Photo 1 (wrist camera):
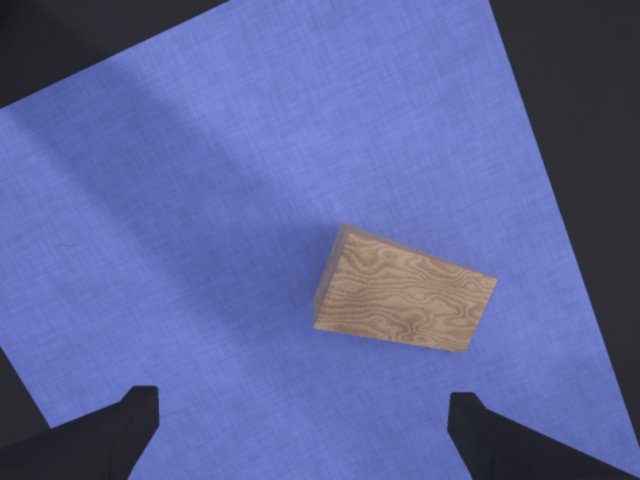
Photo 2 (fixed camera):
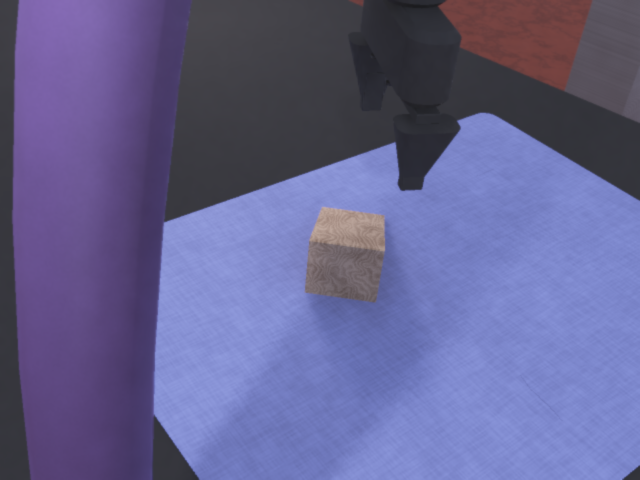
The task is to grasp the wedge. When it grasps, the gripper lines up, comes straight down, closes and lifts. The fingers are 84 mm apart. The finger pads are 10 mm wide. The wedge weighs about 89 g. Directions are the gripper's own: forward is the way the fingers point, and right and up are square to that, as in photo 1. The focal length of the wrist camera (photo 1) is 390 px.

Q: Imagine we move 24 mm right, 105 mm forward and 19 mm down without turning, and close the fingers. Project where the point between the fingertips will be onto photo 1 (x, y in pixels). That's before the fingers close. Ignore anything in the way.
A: [349, 331]

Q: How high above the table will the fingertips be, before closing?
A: 33 mm

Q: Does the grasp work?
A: No

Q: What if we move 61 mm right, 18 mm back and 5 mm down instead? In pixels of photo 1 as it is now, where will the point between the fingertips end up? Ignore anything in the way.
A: [545, 475]

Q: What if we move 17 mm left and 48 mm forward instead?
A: [266, 339]

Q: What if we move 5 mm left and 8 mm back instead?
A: [285, 427]

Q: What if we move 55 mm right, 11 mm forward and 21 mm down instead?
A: [469, 449]

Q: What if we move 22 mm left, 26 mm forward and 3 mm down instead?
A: [244, 373]

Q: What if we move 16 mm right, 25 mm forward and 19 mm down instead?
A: [347, 417]

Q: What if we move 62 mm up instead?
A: [311, 196]

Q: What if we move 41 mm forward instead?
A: [306, 347]
